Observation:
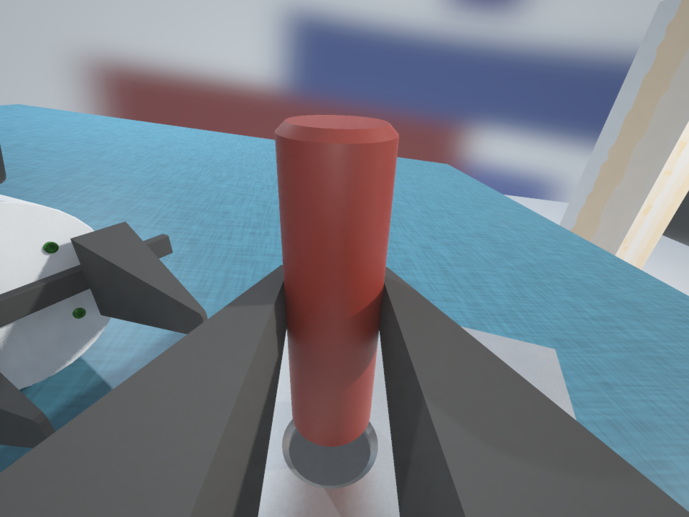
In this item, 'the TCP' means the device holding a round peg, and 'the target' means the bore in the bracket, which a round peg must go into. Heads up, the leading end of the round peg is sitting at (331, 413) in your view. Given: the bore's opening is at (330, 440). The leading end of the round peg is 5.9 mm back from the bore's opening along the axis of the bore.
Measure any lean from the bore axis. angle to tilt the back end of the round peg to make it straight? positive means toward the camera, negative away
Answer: -5°
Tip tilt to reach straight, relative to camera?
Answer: 5° toward the camera.
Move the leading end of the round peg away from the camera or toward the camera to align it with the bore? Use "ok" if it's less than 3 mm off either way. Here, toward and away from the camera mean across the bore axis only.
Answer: Toward
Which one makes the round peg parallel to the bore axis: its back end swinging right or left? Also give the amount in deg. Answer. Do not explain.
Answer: Right, 1°
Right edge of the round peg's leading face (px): (363, 414)
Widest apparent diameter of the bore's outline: 82 px
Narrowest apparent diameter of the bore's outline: 73 px
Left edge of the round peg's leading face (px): (299, 412)
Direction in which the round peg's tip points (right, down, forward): [-0.03, 0.88, 0.48]
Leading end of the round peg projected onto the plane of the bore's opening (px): (330, 427)
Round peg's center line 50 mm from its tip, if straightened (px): (339, 267)
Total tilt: 5°
